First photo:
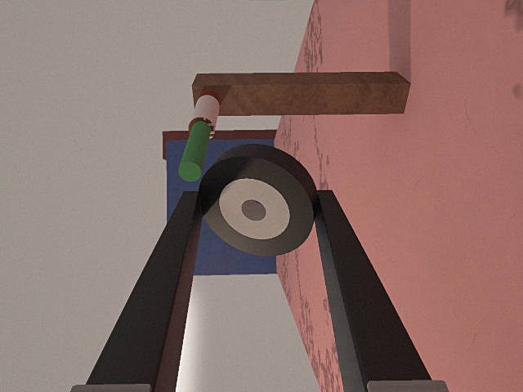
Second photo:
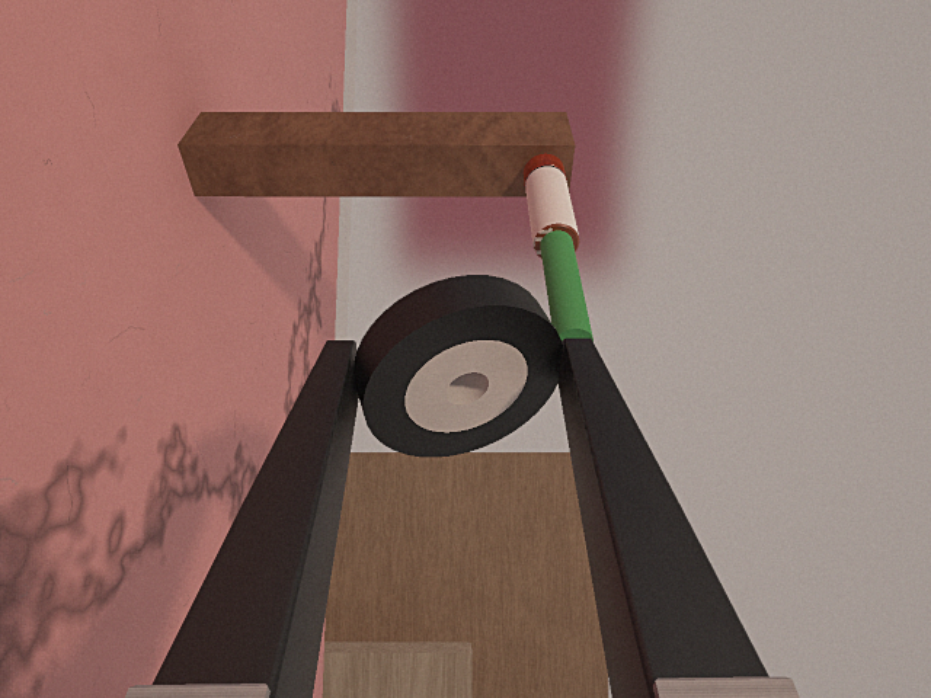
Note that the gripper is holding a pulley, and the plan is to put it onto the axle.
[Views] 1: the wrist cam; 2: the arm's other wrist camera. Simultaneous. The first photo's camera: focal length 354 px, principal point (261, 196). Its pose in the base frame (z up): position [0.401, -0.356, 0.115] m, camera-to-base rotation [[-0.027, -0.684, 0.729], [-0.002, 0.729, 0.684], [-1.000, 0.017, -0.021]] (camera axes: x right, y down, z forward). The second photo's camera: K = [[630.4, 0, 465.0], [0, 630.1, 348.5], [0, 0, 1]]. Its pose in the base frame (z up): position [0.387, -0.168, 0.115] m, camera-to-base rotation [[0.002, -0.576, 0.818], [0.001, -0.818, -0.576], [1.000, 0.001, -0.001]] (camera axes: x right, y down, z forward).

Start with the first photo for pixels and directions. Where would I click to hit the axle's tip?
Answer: (189, 171)
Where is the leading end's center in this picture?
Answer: (262, 194)
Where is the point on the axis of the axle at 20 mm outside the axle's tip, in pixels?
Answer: (182, 198)
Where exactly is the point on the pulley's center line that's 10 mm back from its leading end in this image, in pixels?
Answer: (254, 208)
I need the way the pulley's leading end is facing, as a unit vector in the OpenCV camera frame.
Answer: [0.29, -0.54, 0.79]
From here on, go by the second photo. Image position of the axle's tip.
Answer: (574, 343)
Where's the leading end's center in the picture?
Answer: (452, 354)
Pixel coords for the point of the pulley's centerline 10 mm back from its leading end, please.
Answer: (465, 384)
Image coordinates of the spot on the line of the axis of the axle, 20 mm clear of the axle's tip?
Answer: (584, 402)
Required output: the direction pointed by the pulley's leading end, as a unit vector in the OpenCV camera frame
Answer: [-0.32, -0.66, 0.68]
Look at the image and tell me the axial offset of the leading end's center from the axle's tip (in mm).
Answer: 10.1
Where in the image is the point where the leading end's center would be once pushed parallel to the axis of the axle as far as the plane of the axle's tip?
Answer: (452, 326)
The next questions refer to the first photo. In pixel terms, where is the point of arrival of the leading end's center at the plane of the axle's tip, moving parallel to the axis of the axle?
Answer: (261, 181)
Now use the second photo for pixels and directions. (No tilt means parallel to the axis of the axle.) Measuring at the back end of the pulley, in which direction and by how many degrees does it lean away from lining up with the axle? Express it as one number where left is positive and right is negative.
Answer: -18.4°
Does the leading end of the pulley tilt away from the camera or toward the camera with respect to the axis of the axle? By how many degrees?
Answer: 2.3° toward
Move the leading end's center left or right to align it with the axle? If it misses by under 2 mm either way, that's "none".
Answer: right
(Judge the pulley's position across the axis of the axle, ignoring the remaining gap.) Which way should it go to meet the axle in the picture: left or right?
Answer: Right
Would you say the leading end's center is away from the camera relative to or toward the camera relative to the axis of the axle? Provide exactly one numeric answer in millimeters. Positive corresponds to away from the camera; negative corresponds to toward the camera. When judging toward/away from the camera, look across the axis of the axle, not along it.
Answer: -9.1
